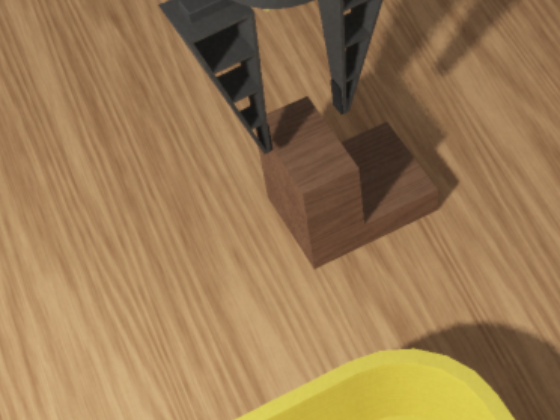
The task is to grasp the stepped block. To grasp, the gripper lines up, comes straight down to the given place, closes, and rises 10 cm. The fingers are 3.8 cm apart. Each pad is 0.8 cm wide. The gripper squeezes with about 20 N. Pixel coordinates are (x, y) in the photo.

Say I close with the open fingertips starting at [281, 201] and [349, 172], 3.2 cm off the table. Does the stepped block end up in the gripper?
Yes.
